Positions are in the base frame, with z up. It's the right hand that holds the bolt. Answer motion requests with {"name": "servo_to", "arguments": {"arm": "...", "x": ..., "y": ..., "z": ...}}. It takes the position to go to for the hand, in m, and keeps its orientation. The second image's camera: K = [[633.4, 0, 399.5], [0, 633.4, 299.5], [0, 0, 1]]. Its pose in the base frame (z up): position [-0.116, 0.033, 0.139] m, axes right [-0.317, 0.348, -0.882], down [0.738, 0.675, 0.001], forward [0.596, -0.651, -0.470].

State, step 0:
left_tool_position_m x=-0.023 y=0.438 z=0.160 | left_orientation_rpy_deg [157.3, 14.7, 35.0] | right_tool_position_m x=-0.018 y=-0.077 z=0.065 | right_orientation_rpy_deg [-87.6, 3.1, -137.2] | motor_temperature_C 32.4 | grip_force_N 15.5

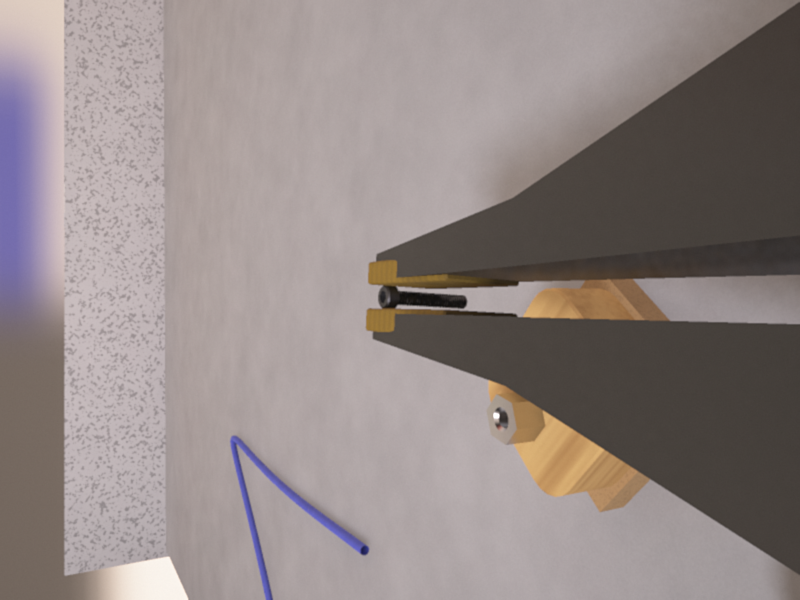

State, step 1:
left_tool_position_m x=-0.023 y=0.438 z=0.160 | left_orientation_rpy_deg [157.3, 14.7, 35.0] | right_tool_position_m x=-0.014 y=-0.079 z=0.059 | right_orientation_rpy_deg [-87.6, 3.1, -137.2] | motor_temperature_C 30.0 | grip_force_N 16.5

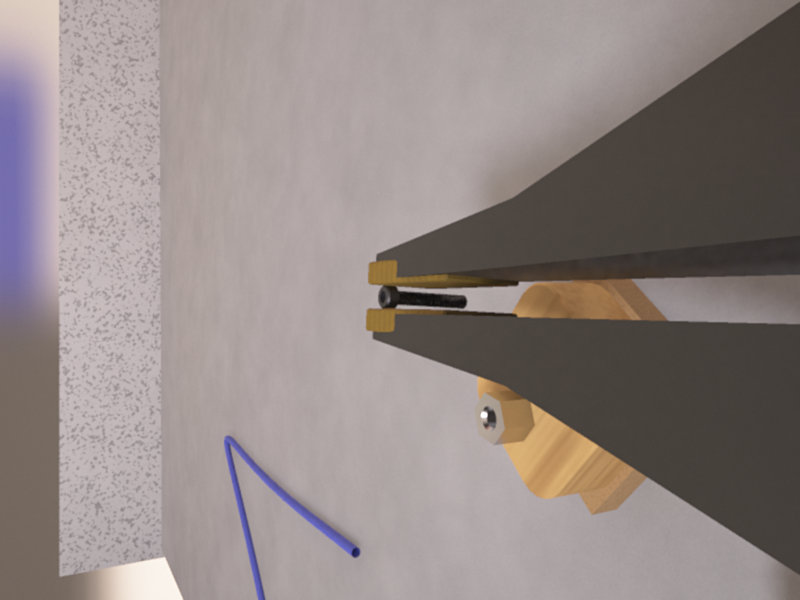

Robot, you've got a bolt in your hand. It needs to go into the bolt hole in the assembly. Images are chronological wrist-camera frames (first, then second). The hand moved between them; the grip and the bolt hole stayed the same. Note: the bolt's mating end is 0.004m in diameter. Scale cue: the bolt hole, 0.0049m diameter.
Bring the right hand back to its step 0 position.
{"name": "servo_to", "arguments": {"arm": "right", "x": -0.018, "y": -0.077, "z": 0.065}}
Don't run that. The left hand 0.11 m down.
{"name": "servo_to", "arguments": {"arm": "left", "x": -0.023, "y": 0.438, "z": 0.050}}
